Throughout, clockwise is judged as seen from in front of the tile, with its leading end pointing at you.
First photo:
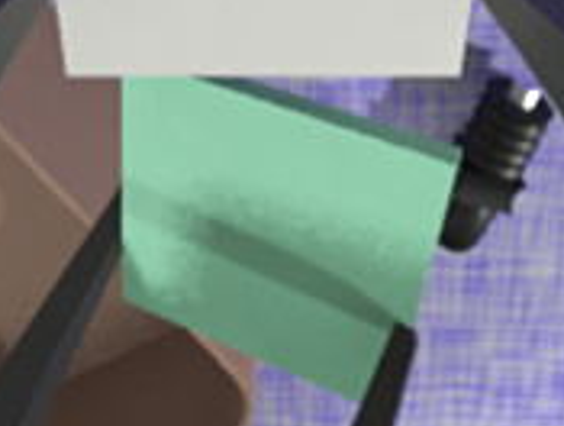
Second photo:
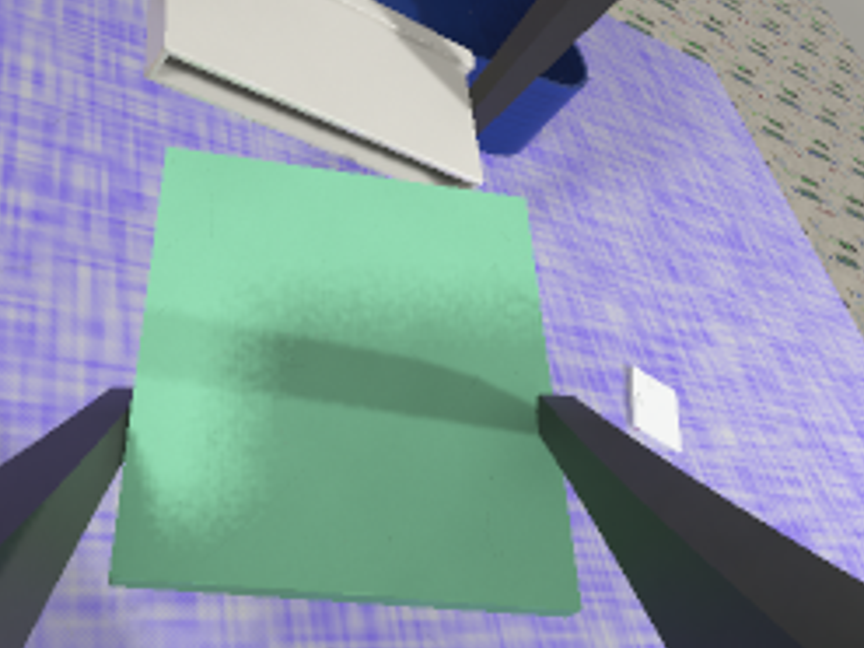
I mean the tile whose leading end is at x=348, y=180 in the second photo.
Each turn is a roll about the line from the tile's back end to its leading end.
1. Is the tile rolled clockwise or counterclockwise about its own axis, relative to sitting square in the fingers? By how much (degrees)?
counterclockwise, 11 deg
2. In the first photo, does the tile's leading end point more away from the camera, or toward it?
toward
